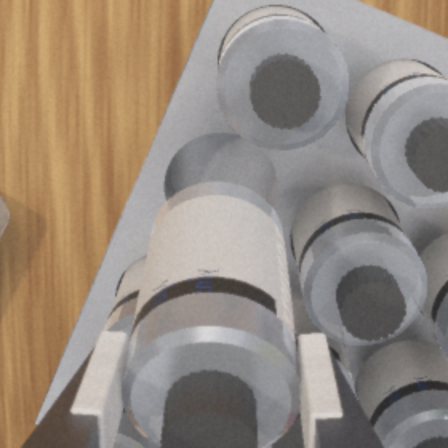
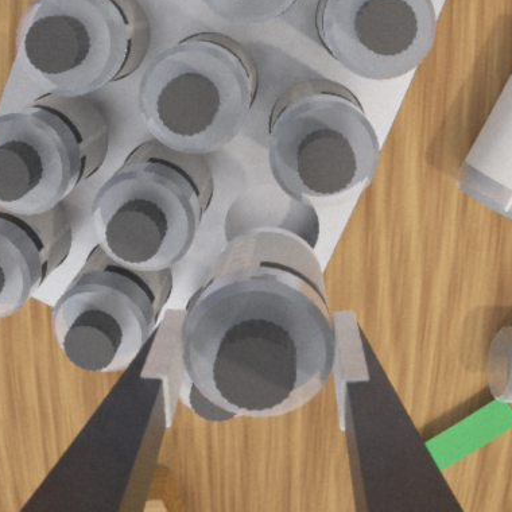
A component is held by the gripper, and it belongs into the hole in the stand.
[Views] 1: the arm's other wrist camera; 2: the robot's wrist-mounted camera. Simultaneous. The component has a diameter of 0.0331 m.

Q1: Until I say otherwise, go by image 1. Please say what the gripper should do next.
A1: Tilt the component's rear end 9° closer to the camera, pivoting on its leading end. Then guide it straight in.

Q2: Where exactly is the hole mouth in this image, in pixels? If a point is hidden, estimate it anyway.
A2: (221, 187)

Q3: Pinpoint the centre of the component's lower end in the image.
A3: (217, 237)

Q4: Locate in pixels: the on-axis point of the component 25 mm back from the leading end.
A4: (215, 287)

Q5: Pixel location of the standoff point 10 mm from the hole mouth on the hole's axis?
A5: (220, 196)

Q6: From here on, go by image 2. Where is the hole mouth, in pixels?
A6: (271, 228)

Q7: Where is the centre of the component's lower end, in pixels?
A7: (267, 277)

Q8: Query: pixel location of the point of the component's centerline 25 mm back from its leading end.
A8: (264, 300)

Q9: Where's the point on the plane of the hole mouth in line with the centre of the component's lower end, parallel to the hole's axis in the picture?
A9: (271, 228)

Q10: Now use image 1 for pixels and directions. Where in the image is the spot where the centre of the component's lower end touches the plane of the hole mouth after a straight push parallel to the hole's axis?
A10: (222, 187)
